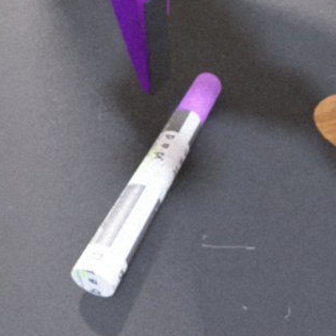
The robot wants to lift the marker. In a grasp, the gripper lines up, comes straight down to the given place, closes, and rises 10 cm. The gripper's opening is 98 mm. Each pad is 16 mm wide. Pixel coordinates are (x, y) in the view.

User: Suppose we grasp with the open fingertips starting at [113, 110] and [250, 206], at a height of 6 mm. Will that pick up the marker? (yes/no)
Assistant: yes
